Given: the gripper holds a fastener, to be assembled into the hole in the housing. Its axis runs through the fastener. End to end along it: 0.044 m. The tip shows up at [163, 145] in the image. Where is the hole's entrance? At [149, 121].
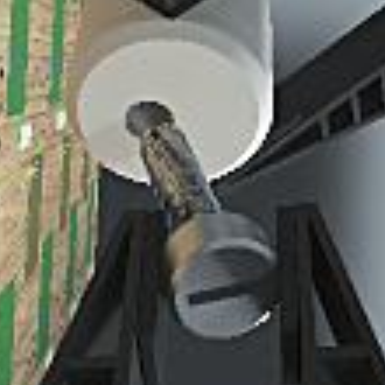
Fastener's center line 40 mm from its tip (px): [220, 276]
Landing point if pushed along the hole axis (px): [165, 116]
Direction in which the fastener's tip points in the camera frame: [-0.30, -0.39, 0.87]
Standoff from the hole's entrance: 7.8 mm
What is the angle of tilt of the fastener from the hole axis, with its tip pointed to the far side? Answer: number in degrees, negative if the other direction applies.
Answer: 14
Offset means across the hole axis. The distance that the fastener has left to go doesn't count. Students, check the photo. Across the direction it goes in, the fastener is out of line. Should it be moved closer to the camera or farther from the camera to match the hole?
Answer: Farther
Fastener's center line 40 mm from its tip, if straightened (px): [146, 333]
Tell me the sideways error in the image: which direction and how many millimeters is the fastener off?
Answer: Right, 2.6 mm
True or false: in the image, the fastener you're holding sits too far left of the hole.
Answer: False
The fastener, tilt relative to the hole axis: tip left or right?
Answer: Left
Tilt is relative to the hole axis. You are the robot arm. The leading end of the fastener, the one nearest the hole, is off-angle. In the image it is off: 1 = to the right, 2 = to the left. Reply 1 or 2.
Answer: 2
